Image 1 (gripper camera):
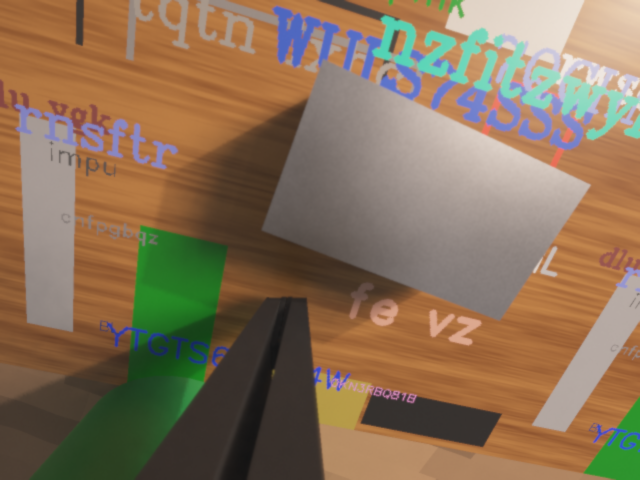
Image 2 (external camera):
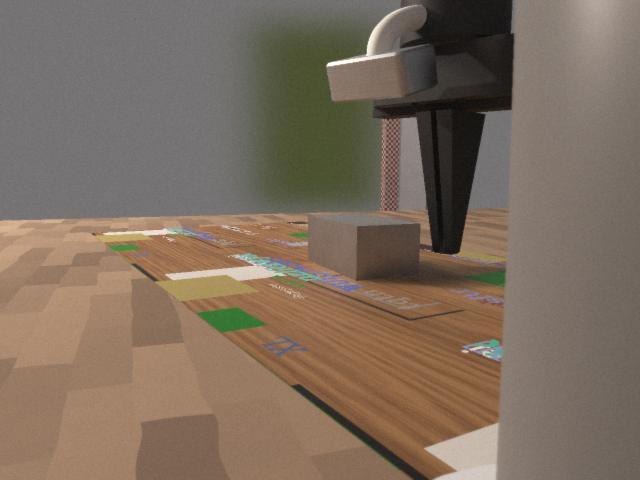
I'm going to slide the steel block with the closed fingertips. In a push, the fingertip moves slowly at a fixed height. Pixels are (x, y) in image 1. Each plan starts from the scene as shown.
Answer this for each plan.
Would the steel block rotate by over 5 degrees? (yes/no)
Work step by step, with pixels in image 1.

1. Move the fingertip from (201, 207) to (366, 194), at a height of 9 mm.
Center of mass: (405, 198)
Looking along the push, its line passes 1 mm left of the center of mass.
That leaves almost no lever to turn it.
Answer: no

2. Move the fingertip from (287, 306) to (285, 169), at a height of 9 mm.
Center of mass: (405, 198)
Looking along the push, its line passes 39 mm left of the center of mass.
Pushing on the left turns it clockwise.
Answer: yes
